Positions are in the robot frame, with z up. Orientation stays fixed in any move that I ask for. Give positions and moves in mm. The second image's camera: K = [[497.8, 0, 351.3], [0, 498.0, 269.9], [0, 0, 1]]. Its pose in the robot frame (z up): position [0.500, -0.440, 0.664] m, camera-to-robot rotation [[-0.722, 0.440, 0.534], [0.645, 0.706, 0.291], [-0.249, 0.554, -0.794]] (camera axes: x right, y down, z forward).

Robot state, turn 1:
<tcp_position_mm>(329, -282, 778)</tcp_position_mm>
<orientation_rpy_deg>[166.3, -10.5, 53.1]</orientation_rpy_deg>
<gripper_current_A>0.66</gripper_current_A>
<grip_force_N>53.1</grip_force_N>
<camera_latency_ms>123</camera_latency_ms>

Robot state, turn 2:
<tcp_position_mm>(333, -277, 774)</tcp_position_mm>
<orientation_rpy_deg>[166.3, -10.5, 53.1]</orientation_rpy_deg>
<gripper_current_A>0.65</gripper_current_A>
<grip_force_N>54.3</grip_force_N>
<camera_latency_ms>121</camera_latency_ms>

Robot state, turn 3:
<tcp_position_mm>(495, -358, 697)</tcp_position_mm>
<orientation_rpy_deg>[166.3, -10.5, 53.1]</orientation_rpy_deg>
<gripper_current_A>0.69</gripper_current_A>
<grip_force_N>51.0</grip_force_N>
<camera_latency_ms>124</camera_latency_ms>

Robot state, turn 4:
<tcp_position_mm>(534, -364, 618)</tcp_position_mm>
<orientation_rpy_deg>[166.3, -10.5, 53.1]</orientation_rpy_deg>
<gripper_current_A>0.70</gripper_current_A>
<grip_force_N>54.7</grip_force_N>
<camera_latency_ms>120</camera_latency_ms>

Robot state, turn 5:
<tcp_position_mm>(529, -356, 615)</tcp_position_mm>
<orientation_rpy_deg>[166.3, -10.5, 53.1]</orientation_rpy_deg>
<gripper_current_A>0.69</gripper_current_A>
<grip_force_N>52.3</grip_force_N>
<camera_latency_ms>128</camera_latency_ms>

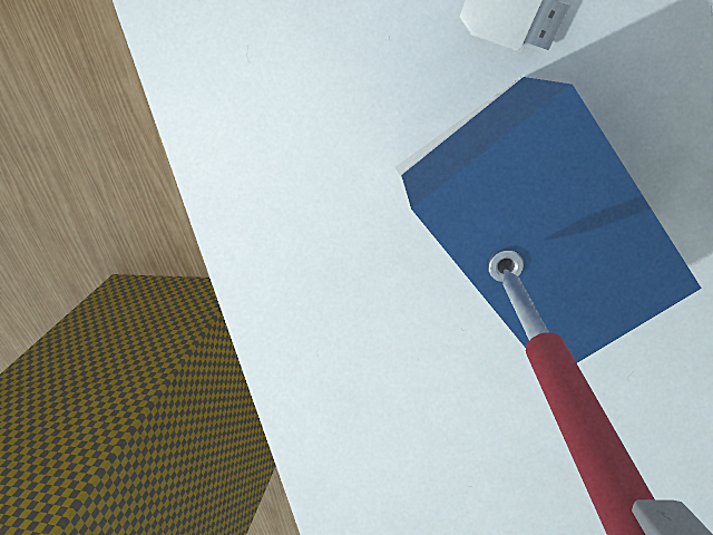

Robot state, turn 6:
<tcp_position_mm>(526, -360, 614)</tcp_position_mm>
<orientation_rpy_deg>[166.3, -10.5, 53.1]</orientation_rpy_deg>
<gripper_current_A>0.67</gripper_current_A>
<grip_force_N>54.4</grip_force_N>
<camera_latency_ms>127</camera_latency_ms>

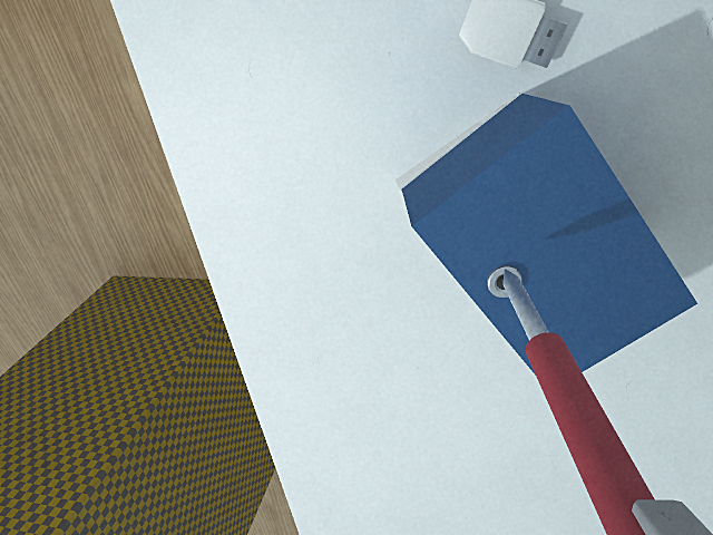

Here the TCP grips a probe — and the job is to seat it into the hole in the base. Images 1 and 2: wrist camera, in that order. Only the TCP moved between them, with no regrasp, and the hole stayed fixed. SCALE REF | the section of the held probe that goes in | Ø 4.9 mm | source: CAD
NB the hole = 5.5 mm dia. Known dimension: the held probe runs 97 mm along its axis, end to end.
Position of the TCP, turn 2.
(333, -277, 774)
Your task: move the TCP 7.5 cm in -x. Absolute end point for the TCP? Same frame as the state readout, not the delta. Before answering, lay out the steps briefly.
Now at (526, -360, 614)
Move by (-75, 0, 0)
x: 526 - 75 = 451
y: -360 + 0 = -360
z: 614 + 0 = 614
=> (451, -360, 614)
